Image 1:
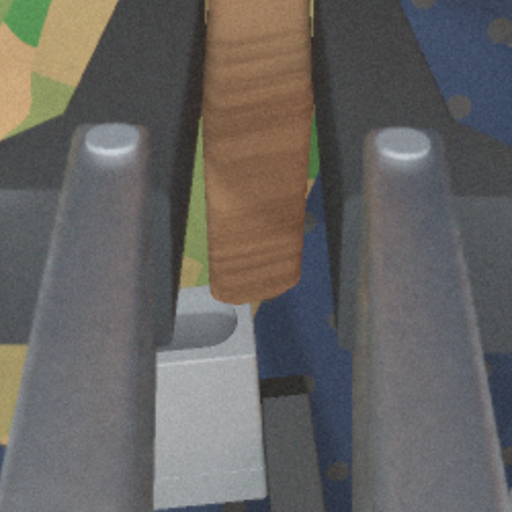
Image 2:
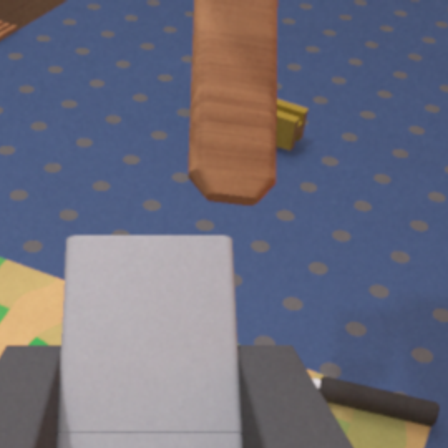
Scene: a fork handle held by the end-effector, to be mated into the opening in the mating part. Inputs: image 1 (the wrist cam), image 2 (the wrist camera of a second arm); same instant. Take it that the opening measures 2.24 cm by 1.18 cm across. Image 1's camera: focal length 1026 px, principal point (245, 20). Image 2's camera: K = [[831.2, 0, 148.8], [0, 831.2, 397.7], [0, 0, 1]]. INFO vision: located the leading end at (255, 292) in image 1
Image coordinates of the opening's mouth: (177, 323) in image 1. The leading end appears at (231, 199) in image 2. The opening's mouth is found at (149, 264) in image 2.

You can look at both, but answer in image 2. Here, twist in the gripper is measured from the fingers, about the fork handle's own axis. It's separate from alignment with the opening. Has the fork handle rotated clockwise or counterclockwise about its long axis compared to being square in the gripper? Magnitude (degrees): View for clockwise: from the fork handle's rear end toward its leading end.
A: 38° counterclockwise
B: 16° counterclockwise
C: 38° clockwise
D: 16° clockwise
B

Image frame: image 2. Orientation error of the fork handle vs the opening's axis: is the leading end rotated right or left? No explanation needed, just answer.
Left

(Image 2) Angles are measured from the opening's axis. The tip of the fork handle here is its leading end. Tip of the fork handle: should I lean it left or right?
Right.

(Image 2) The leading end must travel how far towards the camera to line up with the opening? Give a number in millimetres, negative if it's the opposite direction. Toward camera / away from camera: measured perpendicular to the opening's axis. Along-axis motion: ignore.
-3.0

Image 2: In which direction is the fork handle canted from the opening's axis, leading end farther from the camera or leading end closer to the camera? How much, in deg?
Farther, 11°

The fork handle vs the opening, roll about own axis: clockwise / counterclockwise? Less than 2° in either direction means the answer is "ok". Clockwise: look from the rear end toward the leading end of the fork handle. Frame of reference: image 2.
Counterclockwise
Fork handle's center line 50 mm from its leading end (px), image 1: (257, 116)
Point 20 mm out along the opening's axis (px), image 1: (166, 250)
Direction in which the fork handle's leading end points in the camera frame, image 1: [0.00, 0.69, 0.72]
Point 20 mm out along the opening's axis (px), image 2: (149, 175)
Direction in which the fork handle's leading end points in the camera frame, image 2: [-0.04, 0.97, -0.24]
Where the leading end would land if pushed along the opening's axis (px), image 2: (234, 251)
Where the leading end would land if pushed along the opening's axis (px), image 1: (258, 332)

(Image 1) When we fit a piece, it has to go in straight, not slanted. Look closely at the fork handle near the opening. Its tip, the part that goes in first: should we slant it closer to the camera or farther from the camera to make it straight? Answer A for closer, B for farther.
A

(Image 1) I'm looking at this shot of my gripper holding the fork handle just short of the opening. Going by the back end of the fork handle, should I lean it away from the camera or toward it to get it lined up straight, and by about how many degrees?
Away from the camera, 11°
